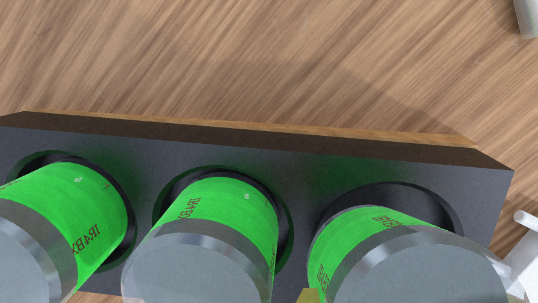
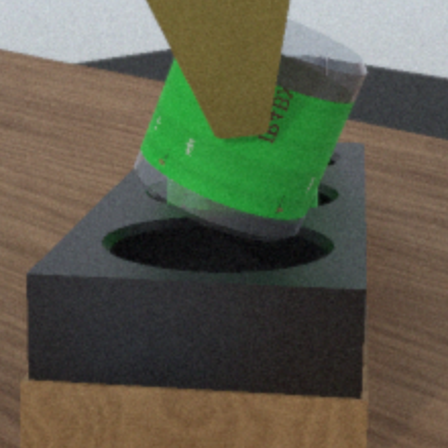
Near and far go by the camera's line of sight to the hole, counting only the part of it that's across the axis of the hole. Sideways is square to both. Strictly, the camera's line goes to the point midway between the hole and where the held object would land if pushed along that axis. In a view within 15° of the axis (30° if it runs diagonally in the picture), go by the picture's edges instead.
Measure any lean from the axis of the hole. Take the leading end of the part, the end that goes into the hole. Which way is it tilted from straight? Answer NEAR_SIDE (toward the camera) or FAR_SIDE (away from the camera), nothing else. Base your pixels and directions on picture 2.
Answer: FAR_SIDE

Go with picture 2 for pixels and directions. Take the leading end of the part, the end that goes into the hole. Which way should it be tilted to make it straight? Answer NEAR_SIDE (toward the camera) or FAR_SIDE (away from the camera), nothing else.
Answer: NEAR_SIDE

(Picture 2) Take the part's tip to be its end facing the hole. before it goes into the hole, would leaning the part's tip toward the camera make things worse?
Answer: no

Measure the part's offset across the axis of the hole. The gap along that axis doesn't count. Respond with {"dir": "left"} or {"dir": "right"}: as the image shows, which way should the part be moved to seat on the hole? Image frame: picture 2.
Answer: {"dir": "right"}

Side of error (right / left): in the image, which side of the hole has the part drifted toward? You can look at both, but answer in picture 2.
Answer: Left

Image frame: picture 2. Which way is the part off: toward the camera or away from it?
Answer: Away from the camera, 8 mm.

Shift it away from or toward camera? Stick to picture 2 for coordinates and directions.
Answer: Toward

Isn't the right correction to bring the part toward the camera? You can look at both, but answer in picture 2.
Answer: Yes

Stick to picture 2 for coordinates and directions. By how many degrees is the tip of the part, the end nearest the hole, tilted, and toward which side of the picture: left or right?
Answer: 20° to the left
